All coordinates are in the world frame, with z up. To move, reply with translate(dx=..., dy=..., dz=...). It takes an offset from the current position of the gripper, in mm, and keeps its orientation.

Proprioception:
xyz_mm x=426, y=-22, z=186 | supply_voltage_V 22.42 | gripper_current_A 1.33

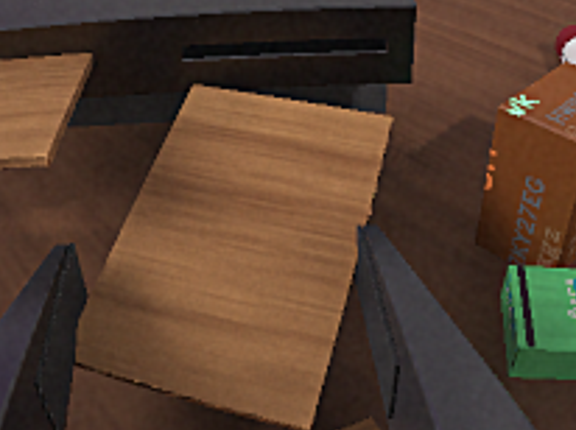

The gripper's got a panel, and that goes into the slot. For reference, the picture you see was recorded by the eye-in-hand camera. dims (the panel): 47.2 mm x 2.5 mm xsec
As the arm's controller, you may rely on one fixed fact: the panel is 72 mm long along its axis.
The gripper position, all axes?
x=426, y=-22, z=186
